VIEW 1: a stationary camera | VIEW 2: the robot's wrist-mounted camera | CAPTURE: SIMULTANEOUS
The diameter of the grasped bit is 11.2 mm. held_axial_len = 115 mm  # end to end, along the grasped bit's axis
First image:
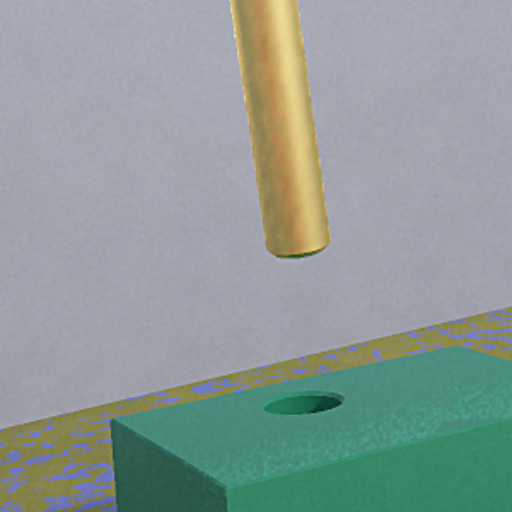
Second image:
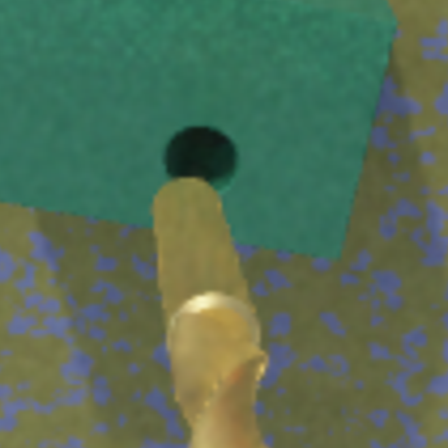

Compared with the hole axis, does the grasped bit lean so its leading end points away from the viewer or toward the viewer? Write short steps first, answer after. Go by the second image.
If it were straight, the grasped bit would be seen about 22° from end-on
It's seen about 18° from end-on
Its tail end leans 22 - 18 = 4° toward the viewer, so its leading end points away from the viewer
Answer: away
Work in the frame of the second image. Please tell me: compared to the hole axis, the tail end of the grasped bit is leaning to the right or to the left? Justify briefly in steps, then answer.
Leading end at [186, 208]
50 mm back along its center line: [213, 335]
If it were straight, that would be at [159, 360]
The difference has a component of 48.8 px to the right
At about 8.31 px/mm, that's 48.8 / 8.31 = 5.9 mm
Its tail end leans asin(5.9 / 50) = 7° that way, so its leading end points to the left
Answer: right
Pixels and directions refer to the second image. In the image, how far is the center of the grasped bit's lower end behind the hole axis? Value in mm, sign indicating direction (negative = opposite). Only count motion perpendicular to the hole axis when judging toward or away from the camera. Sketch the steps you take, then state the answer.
The second image: leading end at [186, 208], hole at [200, 162]
The first image: leading end at [299, 250], hole at [302, 402]
Let g be the gap along the axis, d the offset away from the second image's camera, and s the offset to the right in the second image
s ≈ -1.1 mm
In the second image it looks 7.8 mm out along the axis: 0.33 g + 0.94 d + 0.01 s = 7.8
In the first image it looks 25.3 mm out along the axis: 0.97 g + 0.23 d - 0.12 s = 25.3
Solving: g = 26.2 mm, d = -0.9 mm
Answer: -0.9
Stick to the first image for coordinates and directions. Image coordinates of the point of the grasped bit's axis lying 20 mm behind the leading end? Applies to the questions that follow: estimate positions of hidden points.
[283, 137]
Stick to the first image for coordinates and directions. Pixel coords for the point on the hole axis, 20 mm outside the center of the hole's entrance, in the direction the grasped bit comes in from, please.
[293, 287]
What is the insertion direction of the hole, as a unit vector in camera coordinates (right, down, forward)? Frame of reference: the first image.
[0.08, 1.00, 0.02]
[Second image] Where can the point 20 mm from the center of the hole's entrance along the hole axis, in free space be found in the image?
[194, 201]
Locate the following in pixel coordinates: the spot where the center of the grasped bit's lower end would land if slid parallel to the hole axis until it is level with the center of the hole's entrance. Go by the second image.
[195, 155]
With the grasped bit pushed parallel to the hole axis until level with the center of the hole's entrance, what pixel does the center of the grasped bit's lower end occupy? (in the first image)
[311, 402]
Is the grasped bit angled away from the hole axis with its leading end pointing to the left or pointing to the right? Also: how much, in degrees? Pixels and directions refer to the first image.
4 deg right
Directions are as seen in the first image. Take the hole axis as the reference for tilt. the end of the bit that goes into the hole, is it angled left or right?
right
